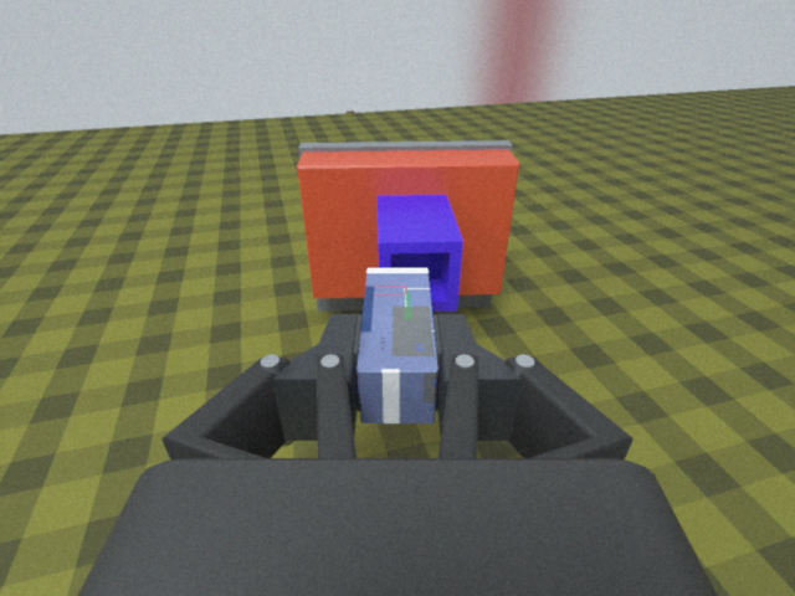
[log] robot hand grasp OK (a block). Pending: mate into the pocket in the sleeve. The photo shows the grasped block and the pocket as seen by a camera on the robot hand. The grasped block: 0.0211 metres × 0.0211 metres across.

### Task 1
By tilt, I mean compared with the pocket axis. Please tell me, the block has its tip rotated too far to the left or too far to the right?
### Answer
Too far to the right.
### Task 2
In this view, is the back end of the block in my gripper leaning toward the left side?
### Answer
Yes
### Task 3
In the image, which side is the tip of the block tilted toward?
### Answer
Right
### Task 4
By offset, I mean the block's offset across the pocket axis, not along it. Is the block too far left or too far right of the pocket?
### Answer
left
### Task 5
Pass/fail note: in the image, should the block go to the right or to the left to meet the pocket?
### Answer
To the right
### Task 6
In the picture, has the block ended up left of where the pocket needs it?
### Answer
Yes
